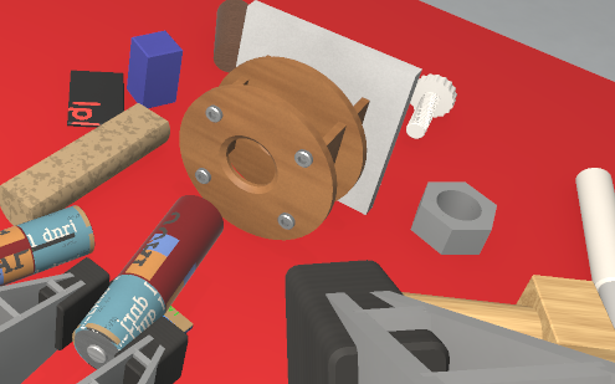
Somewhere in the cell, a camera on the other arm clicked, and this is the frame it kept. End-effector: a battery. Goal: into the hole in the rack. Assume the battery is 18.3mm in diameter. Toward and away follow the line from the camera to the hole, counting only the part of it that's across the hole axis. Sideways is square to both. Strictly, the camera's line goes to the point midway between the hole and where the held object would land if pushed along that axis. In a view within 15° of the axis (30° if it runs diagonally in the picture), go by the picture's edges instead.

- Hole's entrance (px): [247, 165]
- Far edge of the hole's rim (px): [234, 178]
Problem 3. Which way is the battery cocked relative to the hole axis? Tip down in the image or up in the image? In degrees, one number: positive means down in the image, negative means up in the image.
-7
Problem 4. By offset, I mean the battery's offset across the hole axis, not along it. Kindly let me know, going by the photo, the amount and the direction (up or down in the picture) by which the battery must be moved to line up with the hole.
Up, 1.2 mm
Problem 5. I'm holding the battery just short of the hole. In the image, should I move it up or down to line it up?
up
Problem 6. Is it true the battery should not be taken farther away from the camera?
Yes
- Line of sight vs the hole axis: 45 degrees
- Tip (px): [199, 216]
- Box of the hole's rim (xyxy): [223, 140, 272, 188]
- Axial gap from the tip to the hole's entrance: 30.8 mm
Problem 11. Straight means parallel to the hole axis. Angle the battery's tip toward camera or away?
toward
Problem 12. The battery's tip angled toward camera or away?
away
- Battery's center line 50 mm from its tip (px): [124, 316]
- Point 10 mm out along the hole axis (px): [233, 179]
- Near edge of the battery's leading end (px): [212, 203]
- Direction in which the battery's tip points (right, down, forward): [0.53, -0.54, 0.66]
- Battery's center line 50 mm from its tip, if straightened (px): [107, 305]
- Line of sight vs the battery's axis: 48 degrees
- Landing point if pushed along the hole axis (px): [246, 170]
